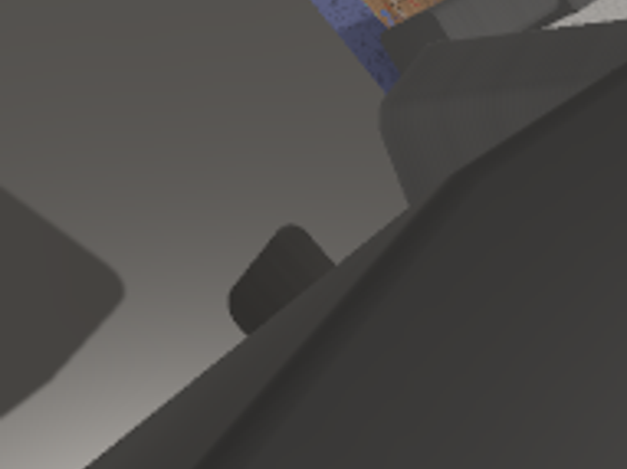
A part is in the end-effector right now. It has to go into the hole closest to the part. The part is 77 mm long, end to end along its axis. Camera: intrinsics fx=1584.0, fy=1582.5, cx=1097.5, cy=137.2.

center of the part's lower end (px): [433, 146]
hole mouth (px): [310, 317]
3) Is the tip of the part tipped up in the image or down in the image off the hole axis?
up
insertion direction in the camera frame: [-0.90, 0.39, 0.20]
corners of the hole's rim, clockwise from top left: [291, 213], [390, 327], [329, 424], [218, 305]
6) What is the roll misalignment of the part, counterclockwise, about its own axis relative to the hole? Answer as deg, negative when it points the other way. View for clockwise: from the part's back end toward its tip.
0
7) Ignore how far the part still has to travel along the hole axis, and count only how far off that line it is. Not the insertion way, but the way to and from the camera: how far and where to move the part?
6.3 mm farther from the camera
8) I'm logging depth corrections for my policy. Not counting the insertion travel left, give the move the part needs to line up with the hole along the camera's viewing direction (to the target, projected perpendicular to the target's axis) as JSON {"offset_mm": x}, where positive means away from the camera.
{"offset_mm": 6.3}
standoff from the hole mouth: 2.28 cm
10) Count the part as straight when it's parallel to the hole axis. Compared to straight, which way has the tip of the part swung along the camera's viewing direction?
Toward the camera
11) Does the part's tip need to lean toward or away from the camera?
It needs to lean away from the camera.
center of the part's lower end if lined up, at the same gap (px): [519, 222]
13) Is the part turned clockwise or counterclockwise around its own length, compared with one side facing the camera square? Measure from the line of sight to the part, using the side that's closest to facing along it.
counterclockwise
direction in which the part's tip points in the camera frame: [-0.99, 0.12, 0.03]
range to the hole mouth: 16.1 cm
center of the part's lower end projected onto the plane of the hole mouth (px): [215, 249]
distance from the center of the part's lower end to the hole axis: 1.08 cm
